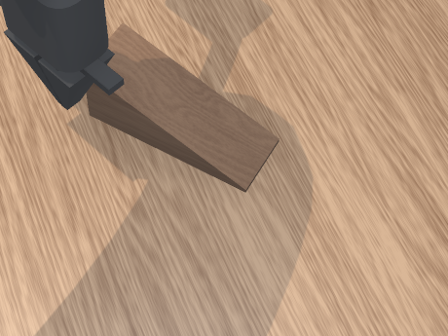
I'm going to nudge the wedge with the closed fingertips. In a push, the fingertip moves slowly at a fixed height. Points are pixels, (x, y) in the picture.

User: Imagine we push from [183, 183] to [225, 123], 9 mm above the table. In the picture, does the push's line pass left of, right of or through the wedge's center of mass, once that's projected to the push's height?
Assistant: Right of it

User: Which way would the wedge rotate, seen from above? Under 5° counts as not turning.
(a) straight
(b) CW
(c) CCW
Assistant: c
